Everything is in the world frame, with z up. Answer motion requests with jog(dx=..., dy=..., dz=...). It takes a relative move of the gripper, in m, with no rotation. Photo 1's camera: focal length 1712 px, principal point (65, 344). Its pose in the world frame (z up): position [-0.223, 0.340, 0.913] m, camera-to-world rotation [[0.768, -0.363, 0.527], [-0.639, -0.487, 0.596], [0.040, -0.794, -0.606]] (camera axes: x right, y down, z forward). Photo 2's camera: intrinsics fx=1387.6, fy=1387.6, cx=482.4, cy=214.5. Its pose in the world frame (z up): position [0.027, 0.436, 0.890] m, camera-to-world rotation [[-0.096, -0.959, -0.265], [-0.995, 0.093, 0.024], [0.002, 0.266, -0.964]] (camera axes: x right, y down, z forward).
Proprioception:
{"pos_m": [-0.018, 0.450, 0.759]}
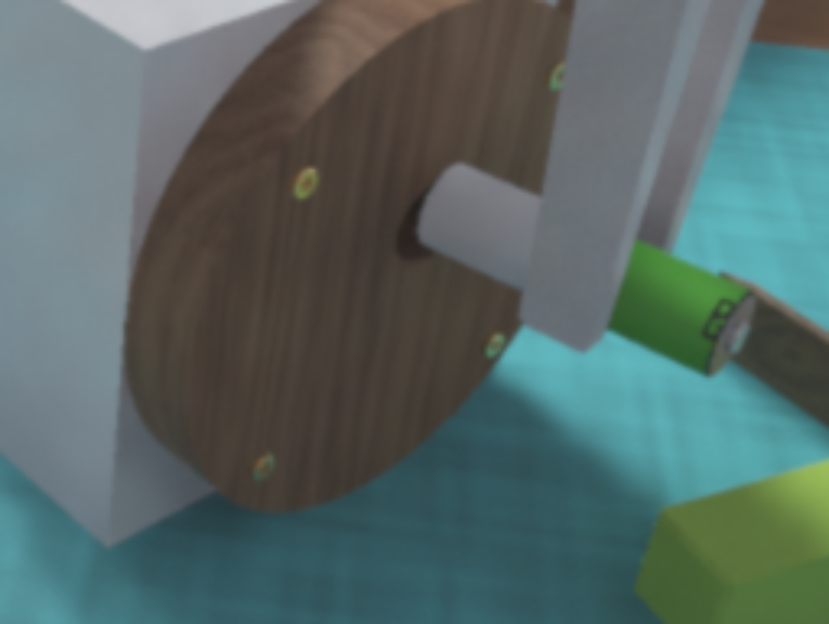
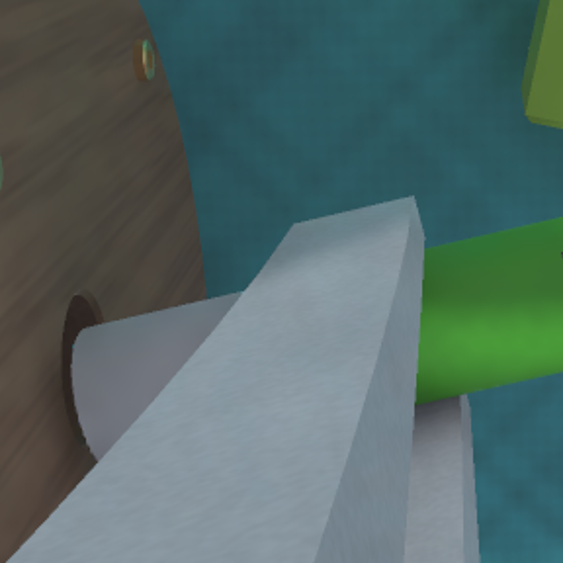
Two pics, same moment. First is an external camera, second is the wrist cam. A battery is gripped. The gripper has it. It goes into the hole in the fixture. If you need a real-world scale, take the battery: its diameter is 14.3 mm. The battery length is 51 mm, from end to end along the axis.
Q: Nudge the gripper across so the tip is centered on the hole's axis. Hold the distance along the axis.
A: jog(dx=0.001, dy=0.000, dz=-0.006)
